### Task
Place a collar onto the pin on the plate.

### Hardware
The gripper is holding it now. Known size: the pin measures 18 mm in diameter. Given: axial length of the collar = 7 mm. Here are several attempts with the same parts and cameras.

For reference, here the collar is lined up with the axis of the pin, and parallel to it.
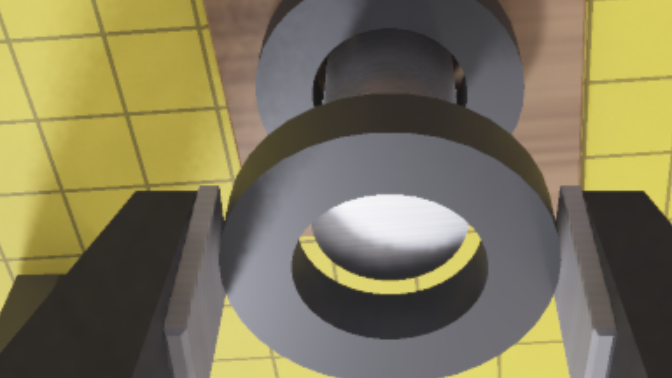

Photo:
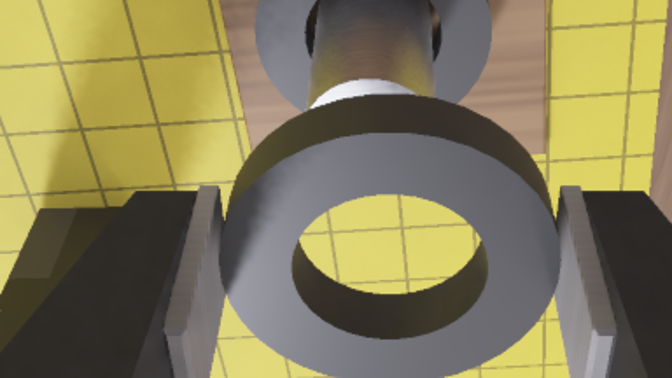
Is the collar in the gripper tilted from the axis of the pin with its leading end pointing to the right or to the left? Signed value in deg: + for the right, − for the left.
0

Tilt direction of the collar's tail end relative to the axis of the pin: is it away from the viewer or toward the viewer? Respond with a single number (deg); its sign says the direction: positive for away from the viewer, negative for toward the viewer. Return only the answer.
0

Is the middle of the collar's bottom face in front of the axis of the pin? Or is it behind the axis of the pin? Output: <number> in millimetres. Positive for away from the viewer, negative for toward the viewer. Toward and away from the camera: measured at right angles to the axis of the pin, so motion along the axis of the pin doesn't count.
-2
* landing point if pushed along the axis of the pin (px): (389, 123)

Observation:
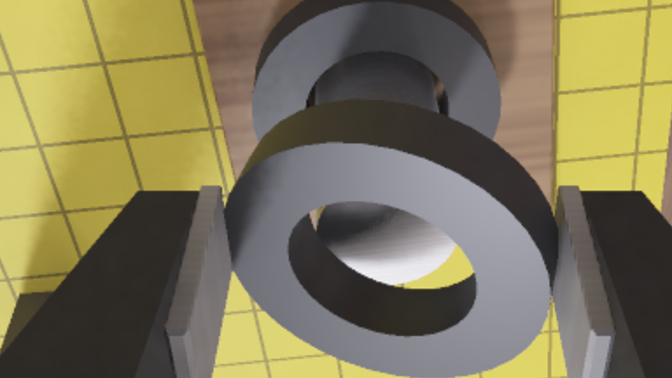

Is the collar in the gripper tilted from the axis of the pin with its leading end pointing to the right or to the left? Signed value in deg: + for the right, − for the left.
19

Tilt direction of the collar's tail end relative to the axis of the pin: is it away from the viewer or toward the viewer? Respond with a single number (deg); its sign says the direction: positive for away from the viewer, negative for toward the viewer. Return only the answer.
4

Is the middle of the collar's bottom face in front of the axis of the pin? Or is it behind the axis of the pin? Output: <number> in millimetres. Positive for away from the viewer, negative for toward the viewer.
-8
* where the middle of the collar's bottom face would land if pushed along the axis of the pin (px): (393, 183)

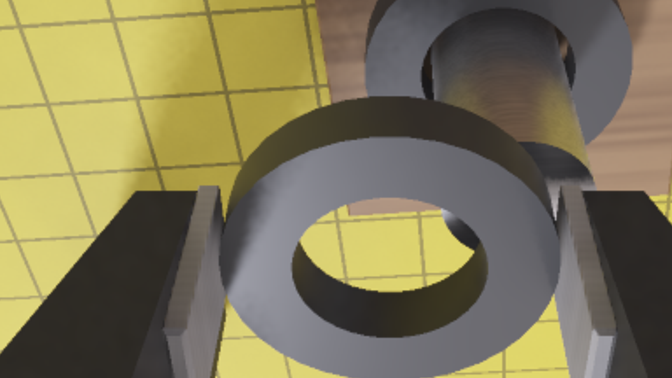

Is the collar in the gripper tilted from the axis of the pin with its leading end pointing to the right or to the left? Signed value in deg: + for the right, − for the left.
0

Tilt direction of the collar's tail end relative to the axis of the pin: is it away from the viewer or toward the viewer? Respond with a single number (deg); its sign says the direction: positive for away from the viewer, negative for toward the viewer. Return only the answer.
0
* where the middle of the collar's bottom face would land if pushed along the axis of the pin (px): (389, 209)

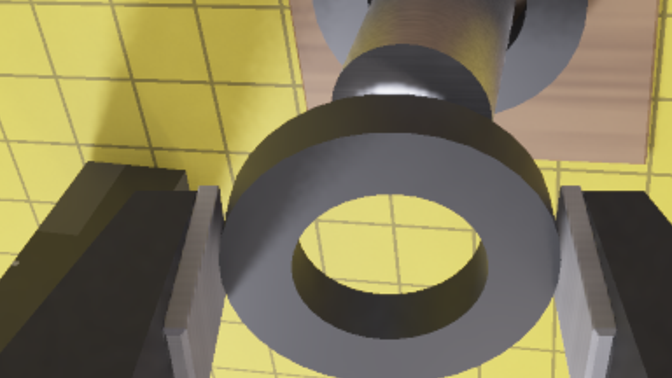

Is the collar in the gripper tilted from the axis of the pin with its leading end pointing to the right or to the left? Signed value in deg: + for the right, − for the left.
-11

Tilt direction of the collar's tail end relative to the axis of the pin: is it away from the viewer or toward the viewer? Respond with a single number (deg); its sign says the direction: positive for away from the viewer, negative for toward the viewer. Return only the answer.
-3

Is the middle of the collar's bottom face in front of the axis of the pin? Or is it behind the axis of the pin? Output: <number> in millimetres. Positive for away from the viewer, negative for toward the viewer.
12
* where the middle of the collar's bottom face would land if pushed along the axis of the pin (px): (397, 200)

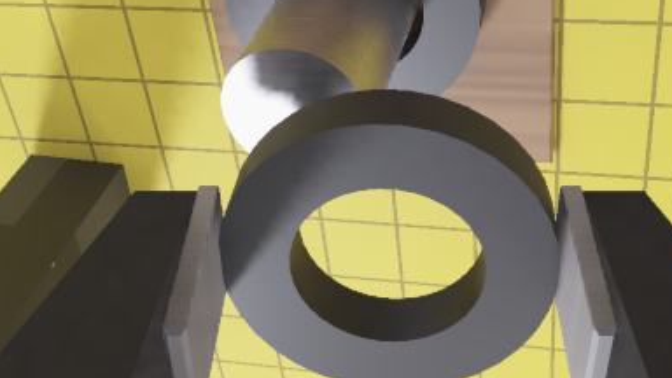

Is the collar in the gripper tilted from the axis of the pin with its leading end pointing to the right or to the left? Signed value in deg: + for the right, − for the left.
-6

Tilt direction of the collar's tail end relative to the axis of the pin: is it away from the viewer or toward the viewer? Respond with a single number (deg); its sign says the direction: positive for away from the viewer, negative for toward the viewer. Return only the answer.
-6

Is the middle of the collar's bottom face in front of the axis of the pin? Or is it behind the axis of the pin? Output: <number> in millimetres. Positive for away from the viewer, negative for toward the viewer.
4
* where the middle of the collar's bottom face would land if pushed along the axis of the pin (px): (405, 185)

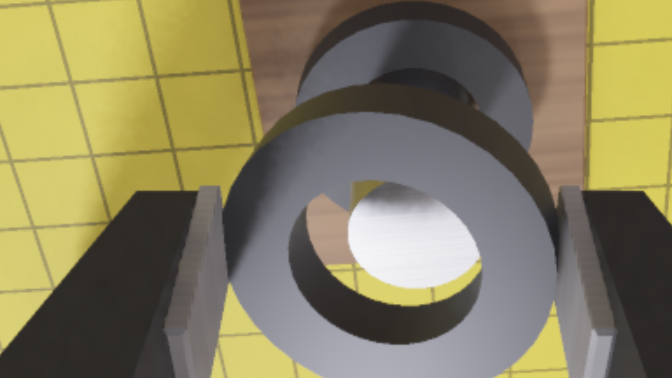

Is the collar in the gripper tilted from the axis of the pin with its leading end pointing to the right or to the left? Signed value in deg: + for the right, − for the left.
11

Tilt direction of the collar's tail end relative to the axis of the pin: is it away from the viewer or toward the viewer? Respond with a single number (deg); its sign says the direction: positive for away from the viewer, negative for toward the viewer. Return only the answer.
-3

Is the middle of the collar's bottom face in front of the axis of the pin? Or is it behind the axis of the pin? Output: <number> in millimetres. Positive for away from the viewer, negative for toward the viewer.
-10
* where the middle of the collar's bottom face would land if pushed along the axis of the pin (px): (395, 172)

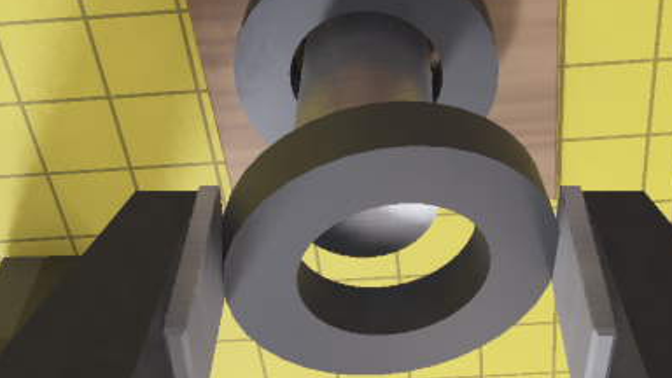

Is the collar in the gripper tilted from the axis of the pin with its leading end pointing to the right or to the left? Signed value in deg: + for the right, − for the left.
-8

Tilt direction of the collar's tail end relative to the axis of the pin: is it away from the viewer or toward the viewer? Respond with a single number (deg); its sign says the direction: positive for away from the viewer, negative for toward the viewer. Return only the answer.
5

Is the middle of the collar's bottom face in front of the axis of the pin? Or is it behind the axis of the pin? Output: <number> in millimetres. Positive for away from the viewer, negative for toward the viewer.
0
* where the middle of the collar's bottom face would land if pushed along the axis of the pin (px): (385, 204)
